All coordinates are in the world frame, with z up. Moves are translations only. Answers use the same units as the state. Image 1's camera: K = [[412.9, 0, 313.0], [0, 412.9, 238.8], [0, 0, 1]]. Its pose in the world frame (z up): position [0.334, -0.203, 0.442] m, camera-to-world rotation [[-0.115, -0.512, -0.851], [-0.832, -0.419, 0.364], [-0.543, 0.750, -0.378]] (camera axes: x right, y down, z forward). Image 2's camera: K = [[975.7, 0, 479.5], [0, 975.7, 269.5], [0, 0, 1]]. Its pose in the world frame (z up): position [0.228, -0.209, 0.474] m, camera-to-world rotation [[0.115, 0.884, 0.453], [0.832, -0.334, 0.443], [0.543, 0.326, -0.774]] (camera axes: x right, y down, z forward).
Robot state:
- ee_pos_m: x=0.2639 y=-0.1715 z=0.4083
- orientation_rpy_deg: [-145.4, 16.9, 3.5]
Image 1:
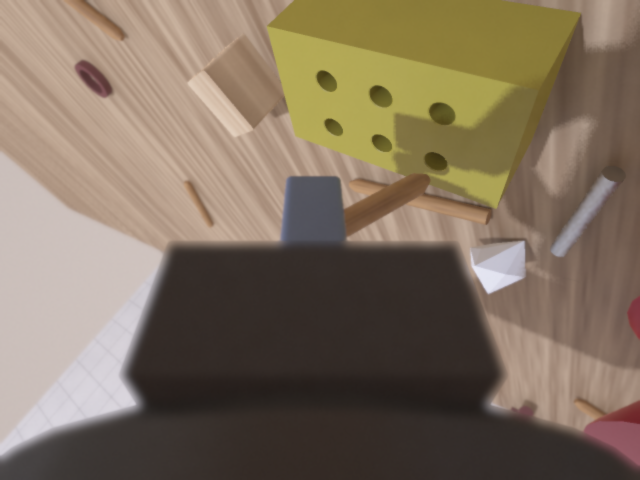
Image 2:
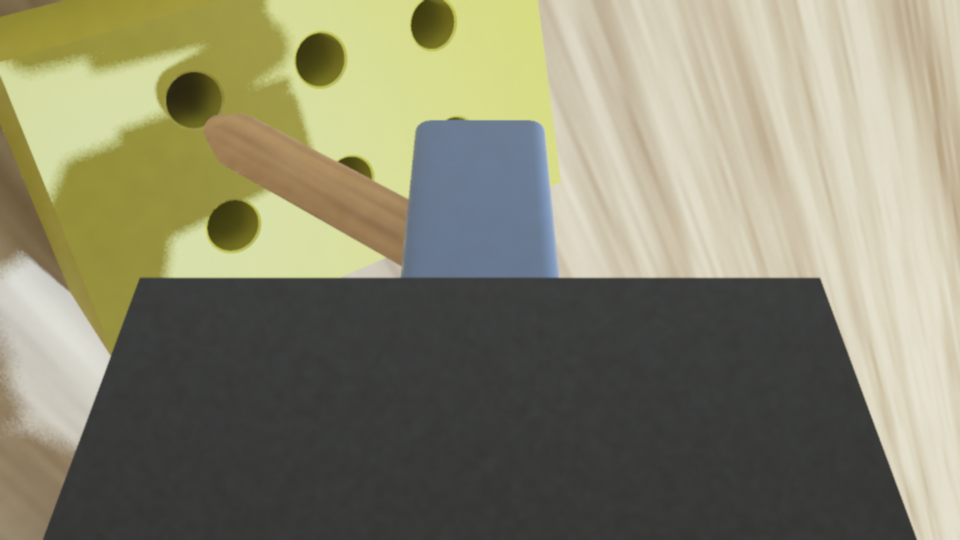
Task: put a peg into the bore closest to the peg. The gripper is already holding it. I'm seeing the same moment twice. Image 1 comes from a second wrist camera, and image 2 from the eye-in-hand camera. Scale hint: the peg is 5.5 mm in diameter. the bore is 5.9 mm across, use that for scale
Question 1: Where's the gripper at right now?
x=0.2639 y=-0.1715 z=0.4083
